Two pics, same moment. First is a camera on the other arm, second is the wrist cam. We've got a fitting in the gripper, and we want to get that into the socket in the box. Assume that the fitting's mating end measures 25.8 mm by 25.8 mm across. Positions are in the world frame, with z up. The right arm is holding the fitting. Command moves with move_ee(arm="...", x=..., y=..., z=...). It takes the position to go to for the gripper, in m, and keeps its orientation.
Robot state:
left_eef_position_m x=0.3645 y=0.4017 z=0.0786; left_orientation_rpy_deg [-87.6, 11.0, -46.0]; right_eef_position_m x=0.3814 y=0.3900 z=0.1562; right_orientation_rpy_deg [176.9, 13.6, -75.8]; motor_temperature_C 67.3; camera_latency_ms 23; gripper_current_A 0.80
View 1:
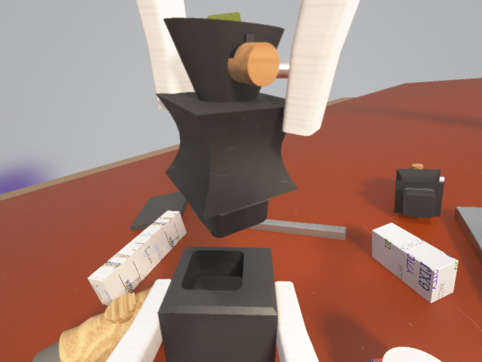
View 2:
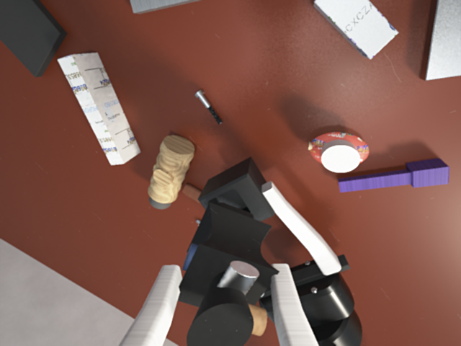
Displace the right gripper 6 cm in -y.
move_ee(arm="right", x=0.3814, y=0.3300, z=0.1562)
